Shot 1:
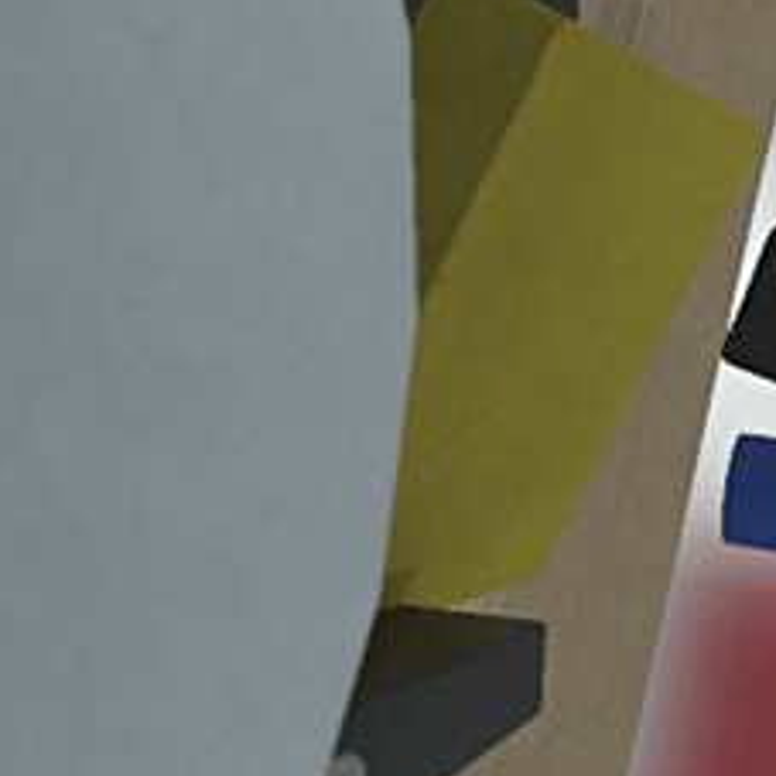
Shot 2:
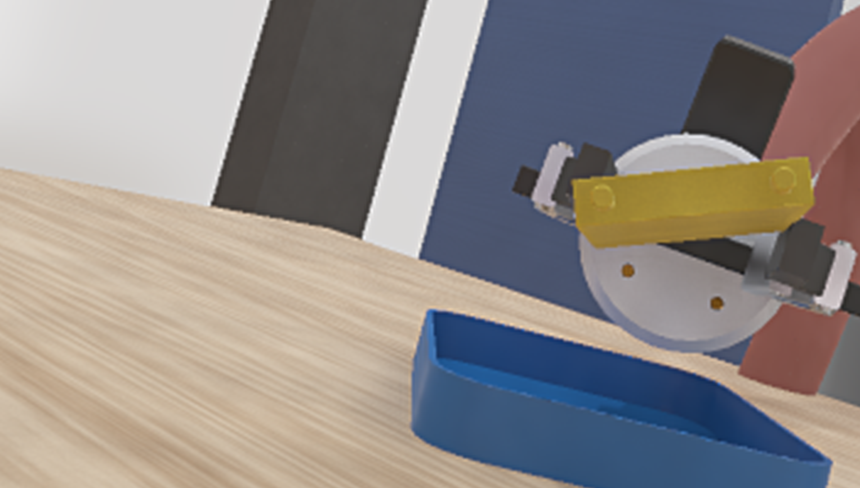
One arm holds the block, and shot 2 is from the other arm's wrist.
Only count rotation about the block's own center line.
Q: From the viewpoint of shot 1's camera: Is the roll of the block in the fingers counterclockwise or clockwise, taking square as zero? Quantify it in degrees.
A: Clockwise, 25 degrees
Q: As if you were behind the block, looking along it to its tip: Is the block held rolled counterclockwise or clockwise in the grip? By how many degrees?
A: Clockwise, 25 degrees
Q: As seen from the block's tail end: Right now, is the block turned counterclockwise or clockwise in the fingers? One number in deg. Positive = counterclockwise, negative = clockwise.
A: -25
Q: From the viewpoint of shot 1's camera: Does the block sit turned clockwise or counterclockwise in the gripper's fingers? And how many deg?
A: Clockwise, 25 degrees
